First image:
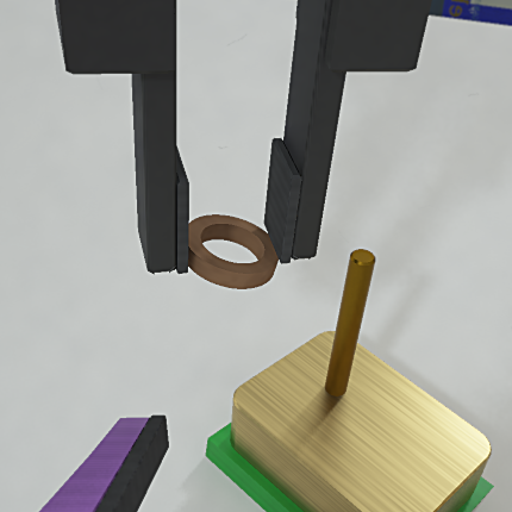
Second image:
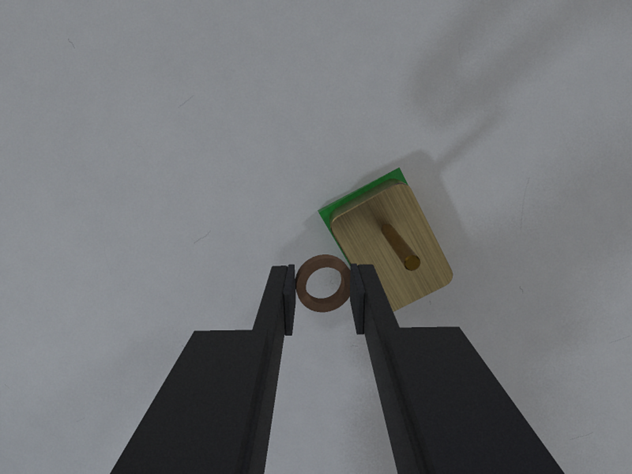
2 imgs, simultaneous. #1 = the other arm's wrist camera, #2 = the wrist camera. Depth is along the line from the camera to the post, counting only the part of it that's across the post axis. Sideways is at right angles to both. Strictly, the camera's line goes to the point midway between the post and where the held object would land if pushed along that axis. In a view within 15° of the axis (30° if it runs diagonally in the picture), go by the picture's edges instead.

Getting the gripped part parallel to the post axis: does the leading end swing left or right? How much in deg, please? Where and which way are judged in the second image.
11° right
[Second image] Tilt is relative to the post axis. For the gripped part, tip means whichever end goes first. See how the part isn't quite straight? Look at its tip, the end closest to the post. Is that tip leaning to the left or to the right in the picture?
Left
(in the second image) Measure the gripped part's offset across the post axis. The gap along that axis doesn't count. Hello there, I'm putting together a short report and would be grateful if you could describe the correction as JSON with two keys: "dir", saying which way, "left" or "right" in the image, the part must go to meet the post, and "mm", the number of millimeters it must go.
{"dir": "right", "mm": 31.9}
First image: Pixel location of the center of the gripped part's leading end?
(228, 259)
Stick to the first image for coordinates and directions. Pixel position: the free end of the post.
(363, 255)
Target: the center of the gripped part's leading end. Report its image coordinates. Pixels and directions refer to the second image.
(322, 280)
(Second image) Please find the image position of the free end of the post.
(412, 263)
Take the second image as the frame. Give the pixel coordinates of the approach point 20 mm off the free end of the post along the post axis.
(430, 287)
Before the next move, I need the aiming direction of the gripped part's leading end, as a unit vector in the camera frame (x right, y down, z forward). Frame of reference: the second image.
[-0.20, -0.28, 0.94]
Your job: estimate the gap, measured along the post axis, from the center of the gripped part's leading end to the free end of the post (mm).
5.7
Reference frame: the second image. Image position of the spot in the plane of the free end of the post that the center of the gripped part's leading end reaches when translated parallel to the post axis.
(322, 274)
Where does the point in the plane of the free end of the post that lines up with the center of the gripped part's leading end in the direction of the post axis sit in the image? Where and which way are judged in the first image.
(227, 280)
